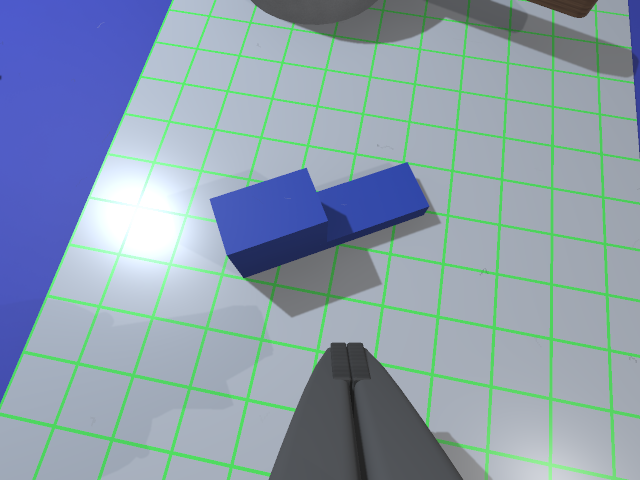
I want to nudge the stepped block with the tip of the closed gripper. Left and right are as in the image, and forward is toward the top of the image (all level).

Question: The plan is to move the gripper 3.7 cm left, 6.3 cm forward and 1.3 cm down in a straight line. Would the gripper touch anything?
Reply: Yes
